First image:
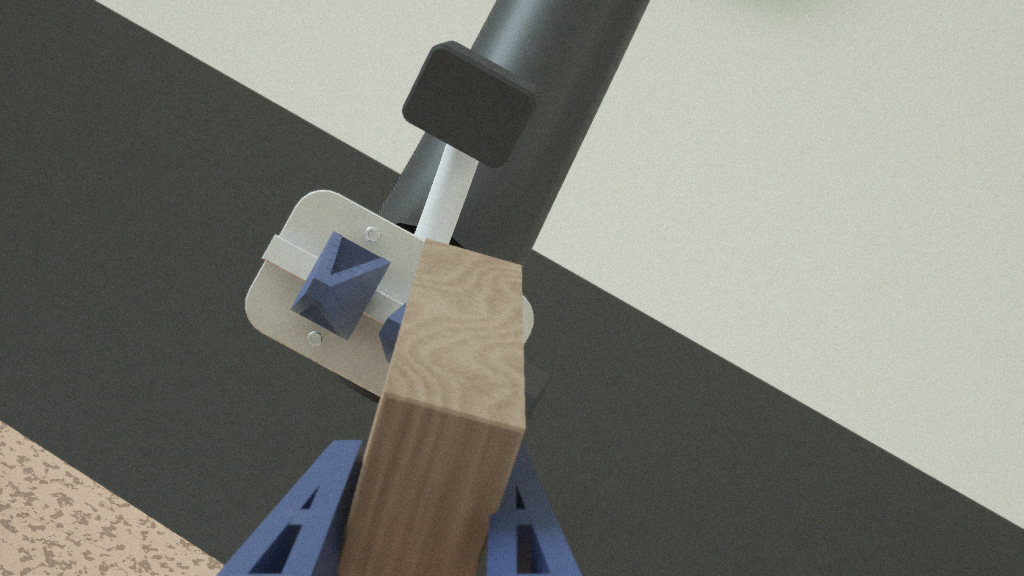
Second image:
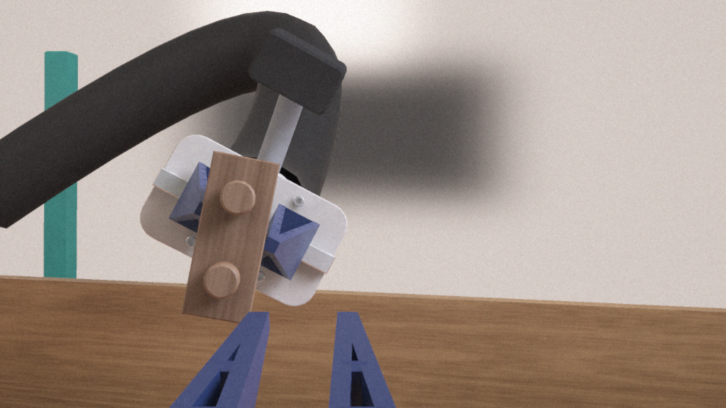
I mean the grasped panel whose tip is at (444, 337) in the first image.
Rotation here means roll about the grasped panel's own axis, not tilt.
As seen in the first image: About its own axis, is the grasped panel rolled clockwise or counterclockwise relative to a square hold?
clockwise
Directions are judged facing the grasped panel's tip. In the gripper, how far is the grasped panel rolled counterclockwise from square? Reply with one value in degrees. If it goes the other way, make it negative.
17
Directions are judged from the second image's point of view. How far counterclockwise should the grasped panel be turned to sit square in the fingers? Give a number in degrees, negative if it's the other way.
-17
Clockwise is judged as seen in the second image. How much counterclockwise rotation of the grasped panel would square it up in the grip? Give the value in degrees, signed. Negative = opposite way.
-17
